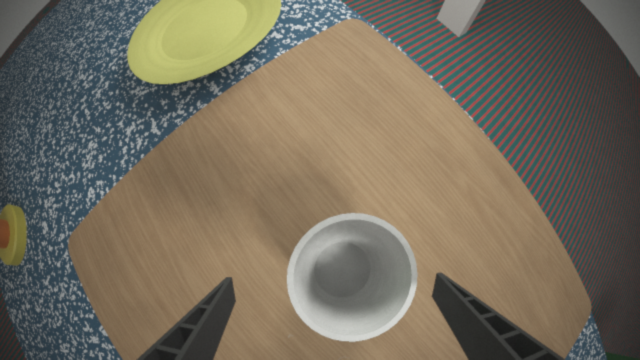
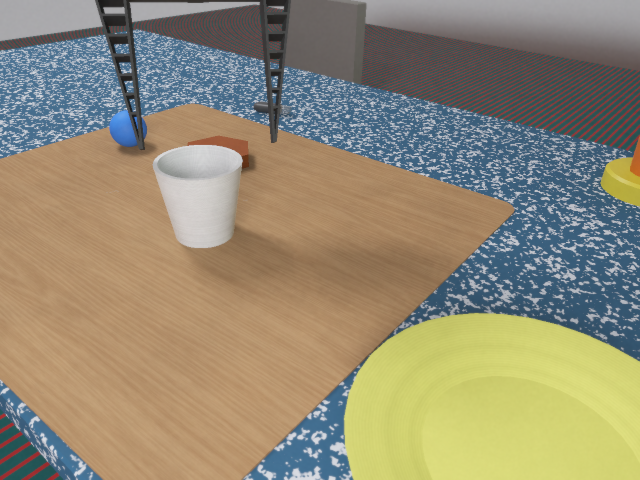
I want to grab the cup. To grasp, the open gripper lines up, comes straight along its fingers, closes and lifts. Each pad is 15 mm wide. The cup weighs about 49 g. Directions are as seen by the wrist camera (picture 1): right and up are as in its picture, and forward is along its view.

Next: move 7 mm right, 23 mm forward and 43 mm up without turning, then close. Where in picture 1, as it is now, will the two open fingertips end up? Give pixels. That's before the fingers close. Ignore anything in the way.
[254, 204] and [433, 202]

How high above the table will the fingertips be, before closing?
70 mm

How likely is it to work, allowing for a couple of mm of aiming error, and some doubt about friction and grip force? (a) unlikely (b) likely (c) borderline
a

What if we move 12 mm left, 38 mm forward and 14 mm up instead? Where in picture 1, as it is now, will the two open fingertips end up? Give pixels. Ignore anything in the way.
[233, 245] and [396, 245]

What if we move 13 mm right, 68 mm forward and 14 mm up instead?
[277, 237] and [415, 234]

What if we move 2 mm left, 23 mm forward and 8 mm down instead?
[242, 287] and [415, 284]

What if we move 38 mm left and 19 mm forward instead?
[186, 271] and [360, 277]

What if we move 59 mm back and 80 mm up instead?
[165, 100] and [512, 106]

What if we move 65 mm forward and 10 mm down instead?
[261, 268] and [399, 265]

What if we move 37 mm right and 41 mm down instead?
[306, 356] and [476, 335]
